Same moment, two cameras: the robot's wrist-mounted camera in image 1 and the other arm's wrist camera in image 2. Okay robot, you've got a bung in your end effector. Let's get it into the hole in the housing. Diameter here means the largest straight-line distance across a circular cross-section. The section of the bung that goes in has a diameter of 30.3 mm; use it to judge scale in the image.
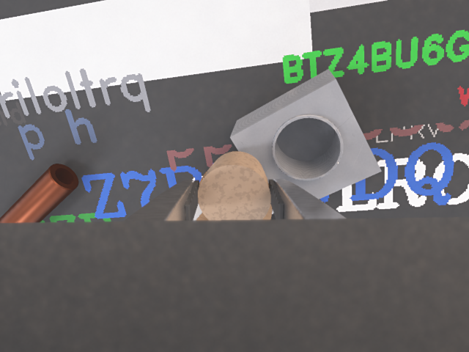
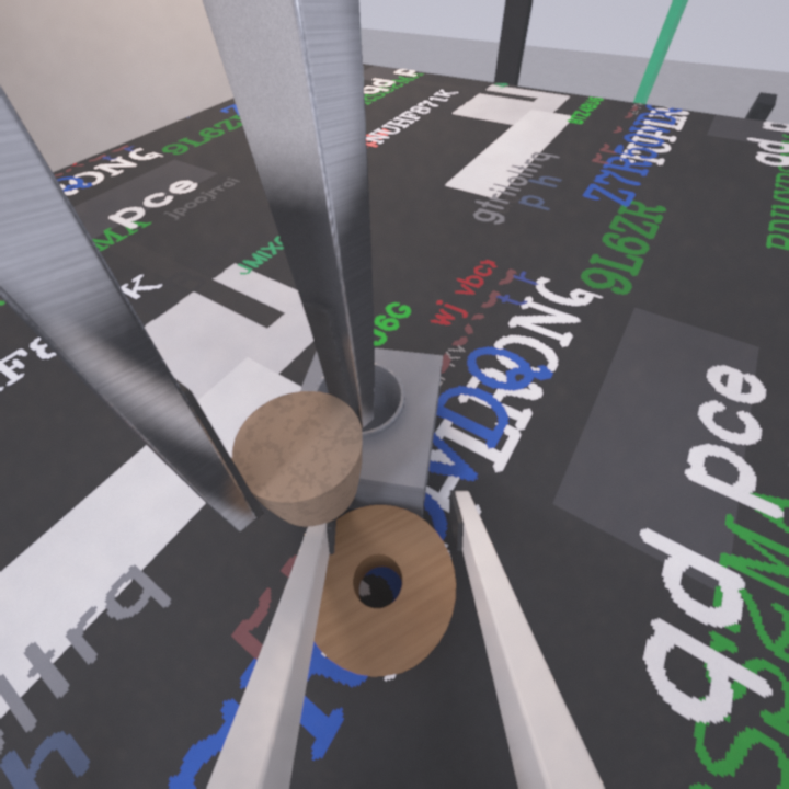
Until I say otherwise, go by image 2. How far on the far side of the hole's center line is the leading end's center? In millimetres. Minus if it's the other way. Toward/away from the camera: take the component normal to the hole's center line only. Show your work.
Image 2: leading end at x=314, y=482, hole at x=358, y=395
Image 1: leading end at x=237, y=176, hole at x=307, y=149
Let g be the gap along the axis, d the offset away from image 2's camera, and s the offset to the right in image 2
s ≈ -21.7 mm
In image 2 it looks -23.1 mm out along the axis: 0.6 g + 0.79 d + 0.11 s = -23.1
In image 1 it looks 7.1 mm out along the axis: 0.35 g - 0.69 d + 0.63 s = 7.1
Solving: g = 3.1 mm, d = -28.5 mm
Answer: -28.5
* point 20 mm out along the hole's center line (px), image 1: x=309, y=165
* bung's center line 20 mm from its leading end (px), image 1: x=234, y=195
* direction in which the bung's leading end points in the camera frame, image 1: [0.08, -0.41, 0.91]
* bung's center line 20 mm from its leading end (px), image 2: x=300, y=448
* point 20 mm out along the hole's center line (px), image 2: x=351, y=357
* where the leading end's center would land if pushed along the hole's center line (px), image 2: x=316, y=486
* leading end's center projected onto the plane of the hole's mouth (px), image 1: x=238, y=173

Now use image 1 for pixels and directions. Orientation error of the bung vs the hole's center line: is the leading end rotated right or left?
left
